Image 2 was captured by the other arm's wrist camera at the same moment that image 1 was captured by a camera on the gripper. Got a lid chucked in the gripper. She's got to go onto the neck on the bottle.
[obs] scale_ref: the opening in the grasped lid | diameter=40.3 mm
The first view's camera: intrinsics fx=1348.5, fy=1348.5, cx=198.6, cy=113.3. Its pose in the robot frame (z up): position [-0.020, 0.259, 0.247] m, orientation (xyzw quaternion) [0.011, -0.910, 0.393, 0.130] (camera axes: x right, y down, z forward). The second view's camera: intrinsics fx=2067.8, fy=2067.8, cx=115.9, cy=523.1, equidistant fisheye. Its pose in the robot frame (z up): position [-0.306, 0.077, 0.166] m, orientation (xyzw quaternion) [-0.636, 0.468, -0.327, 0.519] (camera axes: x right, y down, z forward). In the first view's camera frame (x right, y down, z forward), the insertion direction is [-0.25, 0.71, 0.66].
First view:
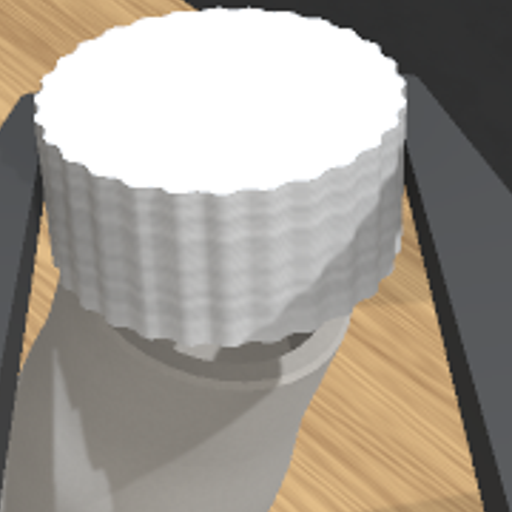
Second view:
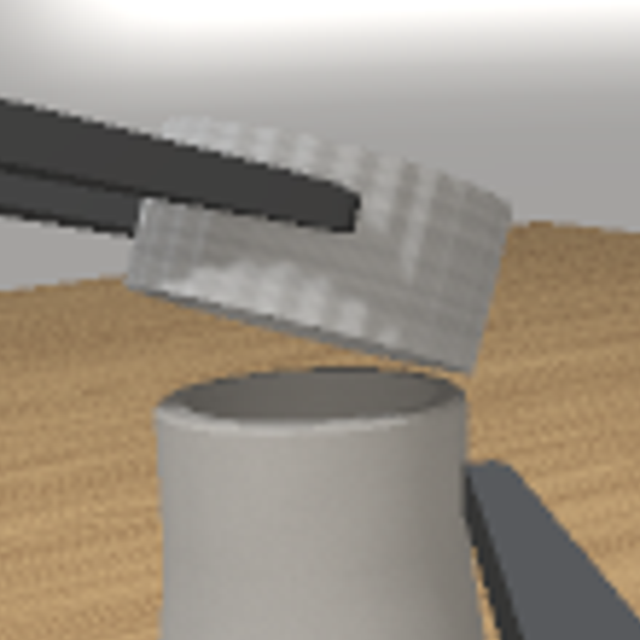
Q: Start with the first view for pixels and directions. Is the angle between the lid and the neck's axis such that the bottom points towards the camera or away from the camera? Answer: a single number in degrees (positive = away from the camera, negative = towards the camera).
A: -7
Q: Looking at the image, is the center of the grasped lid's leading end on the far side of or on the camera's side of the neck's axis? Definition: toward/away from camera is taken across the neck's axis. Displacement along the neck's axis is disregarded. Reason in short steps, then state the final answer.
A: The first view: bottom at [225, 232], neck at [214, 264]
The second view: bottom at [297, 330], neck at [310, 395]
Let g be the gap along the axis, d the offset away from the first view's camera, and s the offset to the right in the first view
s ≈ -0.2 mm
In the first view it looks 4.3 mm out along the axis: 0.68 g + 0.73 d = 4.3
In the second view it looks 8.0 mm out along the axis: 0.98 g - 0.12 d - 0.15 s = 8.0
Solving: g = 7.9 mm, d = -1.5 mm
Answer: camera's side
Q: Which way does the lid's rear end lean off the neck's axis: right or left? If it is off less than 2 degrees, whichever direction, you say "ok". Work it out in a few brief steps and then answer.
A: Bottom at [225, 232]
20 mm back along its center line: [219, 96]
If it were straight, that would be at [269, 120]
The difference has a component of 56.2 px left
At about 8.43 px/mm, that's 56.2 / 8.43 = 6.7 mm
Its rear end leans asin(6.7 / 20) = 20° that way, so its bottom points right
Answer: left
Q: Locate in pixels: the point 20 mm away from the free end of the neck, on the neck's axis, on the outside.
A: [256, 160]
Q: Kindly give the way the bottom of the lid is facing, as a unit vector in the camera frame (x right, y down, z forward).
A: [0.05, 0.86, 0.51]
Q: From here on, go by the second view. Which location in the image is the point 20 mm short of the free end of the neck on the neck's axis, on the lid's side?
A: [301, 233]
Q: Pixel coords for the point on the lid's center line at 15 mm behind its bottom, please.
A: [326, 212]
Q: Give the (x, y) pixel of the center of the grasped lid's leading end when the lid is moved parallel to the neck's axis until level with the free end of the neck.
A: [300, 393]
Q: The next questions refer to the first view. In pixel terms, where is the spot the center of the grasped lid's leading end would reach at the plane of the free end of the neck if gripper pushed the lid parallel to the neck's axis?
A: [209, 272]
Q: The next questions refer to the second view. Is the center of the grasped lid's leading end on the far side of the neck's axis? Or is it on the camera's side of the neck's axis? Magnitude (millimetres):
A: 1.1 mm to the far side
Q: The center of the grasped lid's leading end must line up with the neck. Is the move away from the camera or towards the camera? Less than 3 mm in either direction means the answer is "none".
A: none
